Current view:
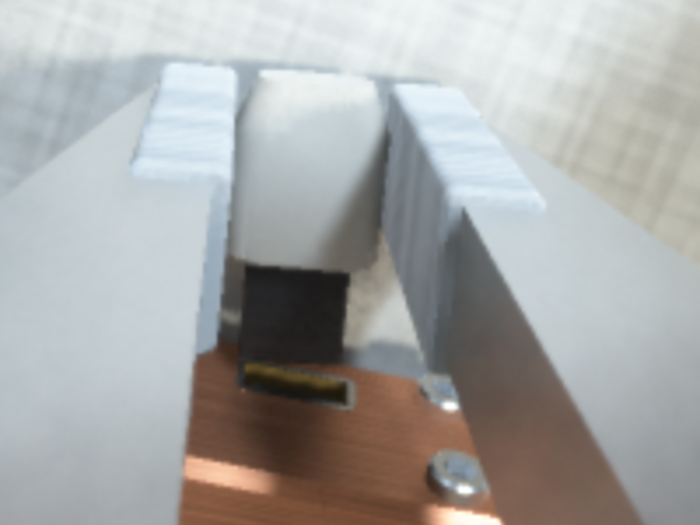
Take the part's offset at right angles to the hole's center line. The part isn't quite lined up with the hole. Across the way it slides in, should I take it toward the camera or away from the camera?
toward
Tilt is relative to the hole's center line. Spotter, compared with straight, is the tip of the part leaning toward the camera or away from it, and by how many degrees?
Toward the camera, 5°
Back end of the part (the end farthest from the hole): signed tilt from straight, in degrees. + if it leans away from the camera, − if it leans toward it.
5°
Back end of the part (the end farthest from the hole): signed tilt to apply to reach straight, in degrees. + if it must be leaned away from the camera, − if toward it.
-5°
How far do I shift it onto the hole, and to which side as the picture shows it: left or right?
1.6 mm to the right
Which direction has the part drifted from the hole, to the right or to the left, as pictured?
It has drifted to the left.
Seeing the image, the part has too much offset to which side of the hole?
The left
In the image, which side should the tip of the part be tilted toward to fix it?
Left
